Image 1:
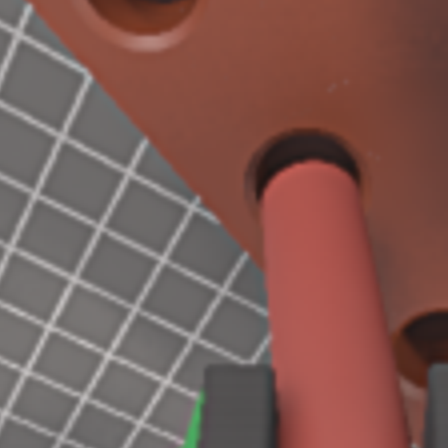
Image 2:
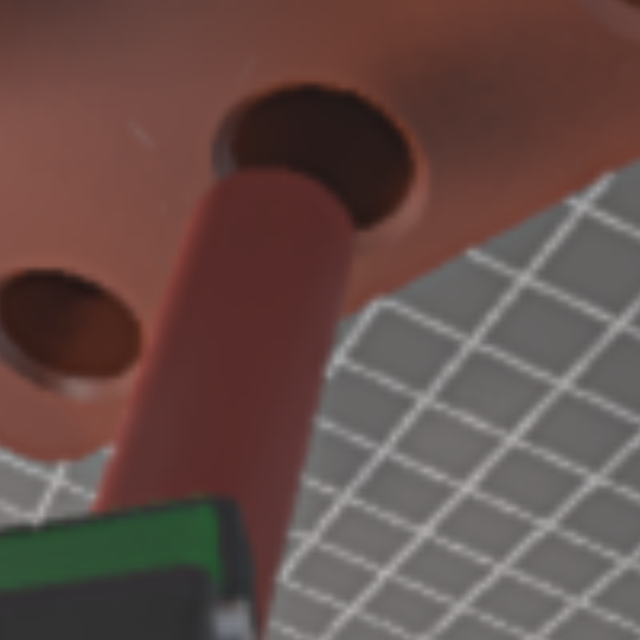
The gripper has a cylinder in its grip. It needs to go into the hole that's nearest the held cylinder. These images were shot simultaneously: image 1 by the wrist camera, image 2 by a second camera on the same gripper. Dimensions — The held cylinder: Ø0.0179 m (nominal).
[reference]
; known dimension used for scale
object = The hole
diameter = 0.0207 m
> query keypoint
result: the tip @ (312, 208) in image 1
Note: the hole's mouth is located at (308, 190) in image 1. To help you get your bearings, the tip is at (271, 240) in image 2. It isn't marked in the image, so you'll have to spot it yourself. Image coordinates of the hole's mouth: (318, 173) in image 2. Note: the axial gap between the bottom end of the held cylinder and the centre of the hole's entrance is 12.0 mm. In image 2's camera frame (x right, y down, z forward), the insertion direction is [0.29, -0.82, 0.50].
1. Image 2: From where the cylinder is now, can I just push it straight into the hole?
Not yet. Tilt the cylinder's tail end 2° to the left and 7° away from the viewer, pivoting on its tip. Move the cylinder 2.4 mm to the right. Then guide it straight in.
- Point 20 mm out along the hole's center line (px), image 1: (304, 239)
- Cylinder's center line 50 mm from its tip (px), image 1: (336, 390)
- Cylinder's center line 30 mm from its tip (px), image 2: (216, 434)
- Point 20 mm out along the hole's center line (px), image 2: (274, 303)
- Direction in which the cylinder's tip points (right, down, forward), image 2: [0.23, -0.76, 0.61]
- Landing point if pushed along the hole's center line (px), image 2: (298, 165)
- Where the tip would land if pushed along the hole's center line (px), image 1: (314, 179)
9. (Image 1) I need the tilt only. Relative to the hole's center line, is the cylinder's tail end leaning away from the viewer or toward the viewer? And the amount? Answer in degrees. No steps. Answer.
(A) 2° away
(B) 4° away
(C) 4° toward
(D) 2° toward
B
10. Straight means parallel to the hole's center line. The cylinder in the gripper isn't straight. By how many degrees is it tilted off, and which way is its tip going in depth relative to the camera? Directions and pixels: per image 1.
4°, tip toward the camera
